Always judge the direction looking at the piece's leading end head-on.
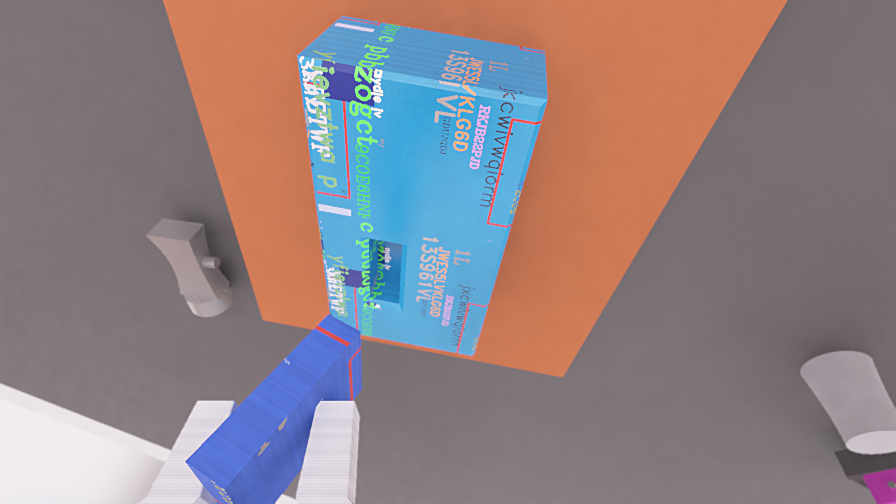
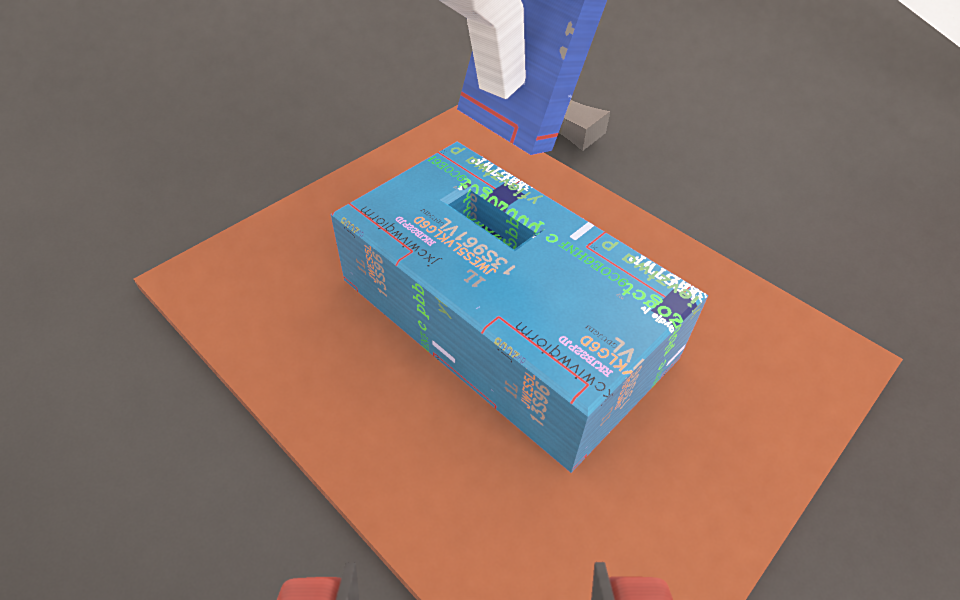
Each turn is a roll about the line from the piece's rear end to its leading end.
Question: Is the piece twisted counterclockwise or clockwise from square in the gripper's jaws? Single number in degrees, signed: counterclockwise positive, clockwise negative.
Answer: 8

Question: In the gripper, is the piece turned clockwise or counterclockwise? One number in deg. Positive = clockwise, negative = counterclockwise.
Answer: -8
